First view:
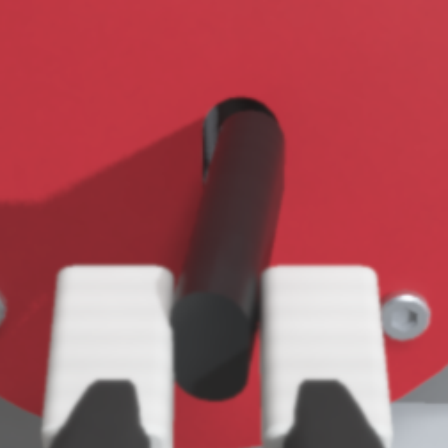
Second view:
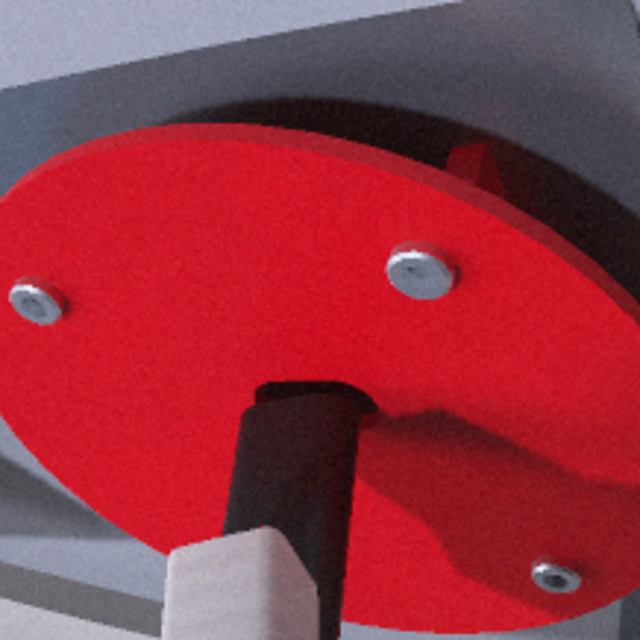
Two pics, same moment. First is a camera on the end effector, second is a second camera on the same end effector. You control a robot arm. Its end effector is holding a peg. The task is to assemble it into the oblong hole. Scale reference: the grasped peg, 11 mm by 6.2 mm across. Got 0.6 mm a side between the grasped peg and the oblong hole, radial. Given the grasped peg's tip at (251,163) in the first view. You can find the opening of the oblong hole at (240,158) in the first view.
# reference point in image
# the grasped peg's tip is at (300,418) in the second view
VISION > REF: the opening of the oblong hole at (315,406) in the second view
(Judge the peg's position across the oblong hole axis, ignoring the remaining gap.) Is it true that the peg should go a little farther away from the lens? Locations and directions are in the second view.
Yes
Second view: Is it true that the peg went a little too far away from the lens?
No
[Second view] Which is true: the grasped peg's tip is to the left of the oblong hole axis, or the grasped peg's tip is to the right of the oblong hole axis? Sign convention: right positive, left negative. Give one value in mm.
-0.9
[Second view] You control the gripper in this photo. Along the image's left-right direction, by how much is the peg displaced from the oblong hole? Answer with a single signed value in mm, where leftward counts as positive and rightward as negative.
+0.9 mm
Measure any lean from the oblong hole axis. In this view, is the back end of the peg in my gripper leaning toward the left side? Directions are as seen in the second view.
No
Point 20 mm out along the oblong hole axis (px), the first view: (234,251)
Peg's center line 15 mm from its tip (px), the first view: (230,257)
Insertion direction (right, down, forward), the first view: [0.04, -0.53, 0.85]
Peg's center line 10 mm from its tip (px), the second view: (287,517)
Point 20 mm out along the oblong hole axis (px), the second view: (244,598)
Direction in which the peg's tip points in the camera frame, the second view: [0.11, -0.77, 0.63]
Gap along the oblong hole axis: 2.1 mm
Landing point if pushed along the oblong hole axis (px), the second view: (307,399)
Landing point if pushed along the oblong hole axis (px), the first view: (251,154)
